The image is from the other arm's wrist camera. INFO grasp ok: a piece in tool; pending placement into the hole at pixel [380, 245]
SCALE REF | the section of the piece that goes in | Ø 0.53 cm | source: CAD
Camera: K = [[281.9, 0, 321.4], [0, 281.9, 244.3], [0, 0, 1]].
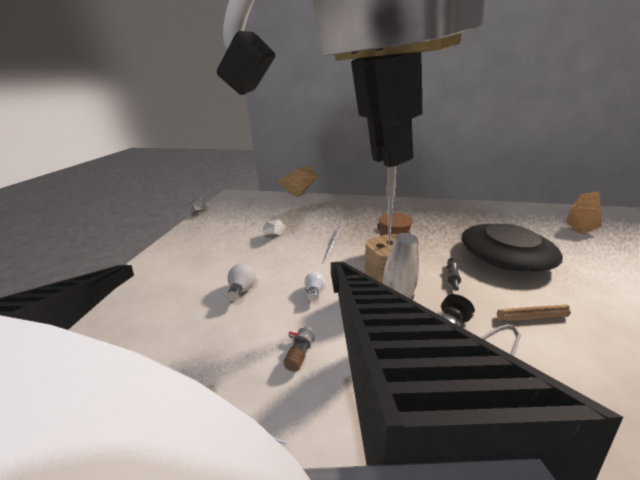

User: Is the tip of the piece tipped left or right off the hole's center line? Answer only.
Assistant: Right
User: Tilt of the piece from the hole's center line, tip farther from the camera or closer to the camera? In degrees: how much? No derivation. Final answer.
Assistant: 7° closer
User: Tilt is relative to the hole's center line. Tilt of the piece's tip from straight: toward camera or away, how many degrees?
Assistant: Toward, 7°
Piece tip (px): [389, 244]
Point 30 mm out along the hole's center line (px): [383, 218]
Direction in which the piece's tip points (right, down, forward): [0.07, 0.92, 0.39]
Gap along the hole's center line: 1.6 mm
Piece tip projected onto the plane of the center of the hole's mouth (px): [389, 245]
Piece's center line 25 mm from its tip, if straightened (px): [391, 221]
